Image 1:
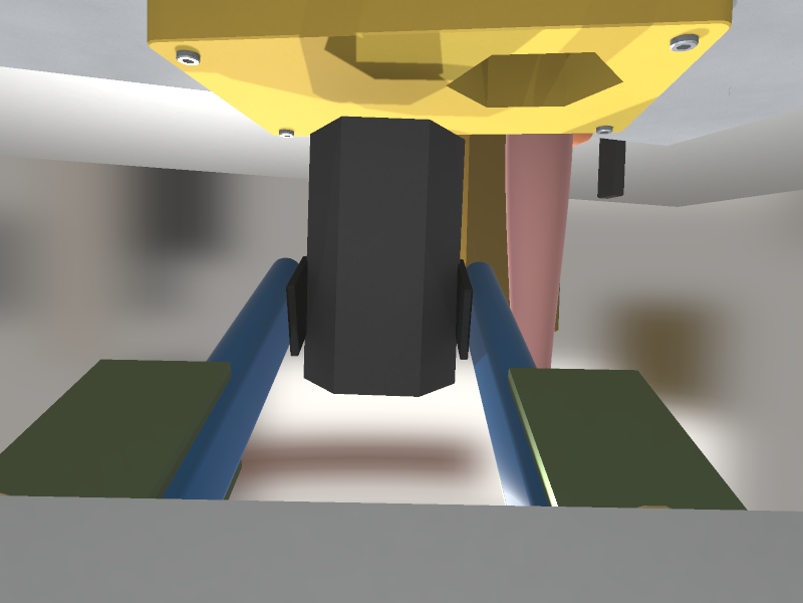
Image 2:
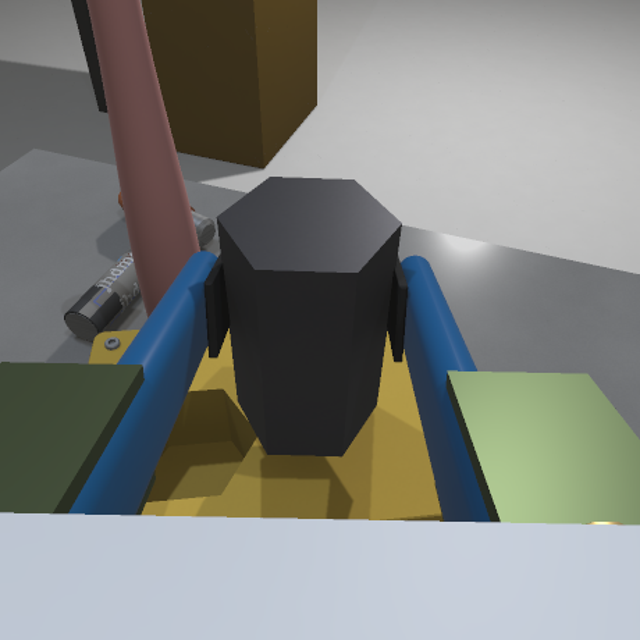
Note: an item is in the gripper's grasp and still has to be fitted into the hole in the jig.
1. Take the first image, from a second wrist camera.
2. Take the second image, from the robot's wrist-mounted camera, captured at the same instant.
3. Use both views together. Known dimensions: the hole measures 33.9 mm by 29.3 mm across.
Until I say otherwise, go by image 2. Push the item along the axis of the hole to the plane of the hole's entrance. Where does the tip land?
(307, 428)
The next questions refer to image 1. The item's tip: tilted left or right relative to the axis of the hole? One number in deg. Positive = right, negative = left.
1
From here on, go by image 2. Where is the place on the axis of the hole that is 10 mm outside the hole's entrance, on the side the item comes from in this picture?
(178, 414)
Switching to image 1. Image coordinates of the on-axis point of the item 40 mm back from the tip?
(380, 333)
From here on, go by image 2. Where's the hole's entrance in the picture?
(185, 441)
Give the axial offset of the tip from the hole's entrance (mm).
9.8 mm
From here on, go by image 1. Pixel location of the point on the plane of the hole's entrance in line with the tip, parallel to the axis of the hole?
(388, 87)
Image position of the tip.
(387, 136)
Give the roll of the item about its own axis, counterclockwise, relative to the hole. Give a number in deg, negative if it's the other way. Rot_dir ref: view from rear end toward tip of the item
-7
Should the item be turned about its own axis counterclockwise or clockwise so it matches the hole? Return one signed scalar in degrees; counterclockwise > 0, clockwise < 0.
7
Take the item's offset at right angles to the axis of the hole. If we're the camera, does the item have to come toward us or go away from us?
toward us
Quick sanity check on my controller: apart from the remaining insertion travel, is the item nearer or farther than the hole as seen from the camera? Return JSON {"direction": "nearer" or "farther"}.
{"direction": "farther"}
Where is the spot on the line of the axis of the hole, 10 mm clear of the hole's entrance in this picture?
(531, 136)
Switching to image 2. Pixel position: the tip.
(307, 403)
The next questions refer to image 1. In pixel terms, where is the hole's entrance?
(532, 83)
